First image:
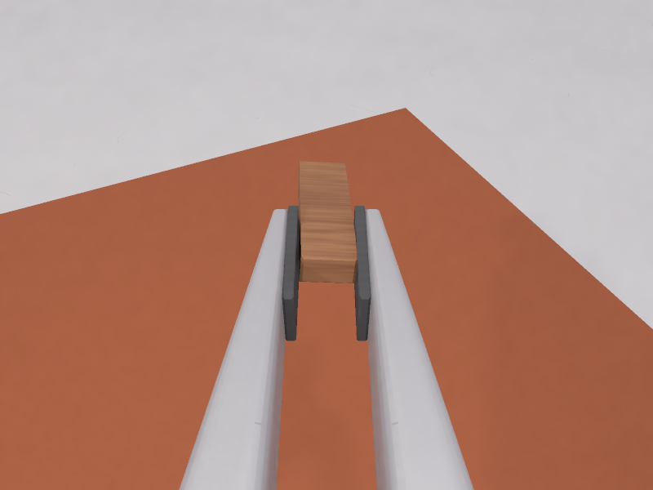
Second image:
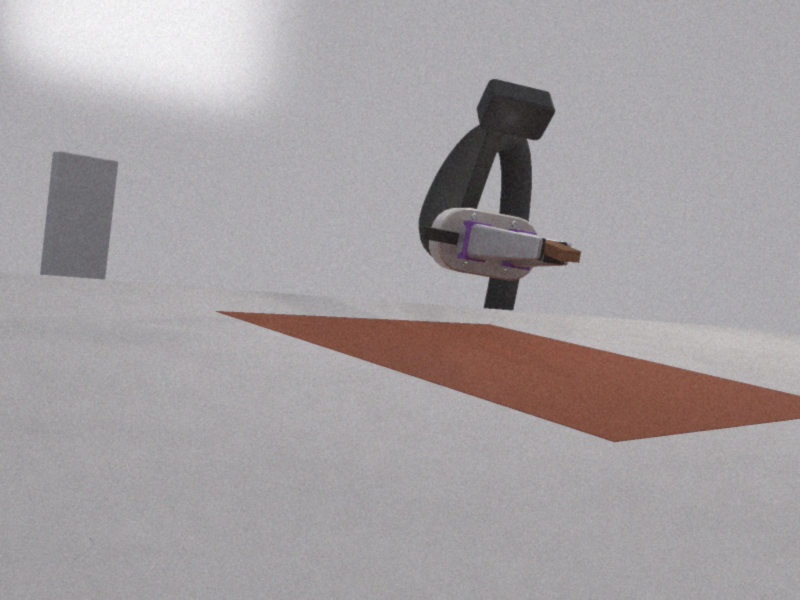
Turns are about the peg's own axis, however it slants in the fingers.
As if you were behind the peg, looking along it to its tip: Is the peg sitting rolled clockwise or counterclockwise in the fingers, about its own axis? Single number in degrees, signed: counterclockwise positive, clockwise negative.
-5
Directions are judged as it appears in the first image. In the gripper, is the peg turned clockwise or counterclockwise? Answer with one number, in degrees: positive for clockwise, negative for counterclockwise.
5
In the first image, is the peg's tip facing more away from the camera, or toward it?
away
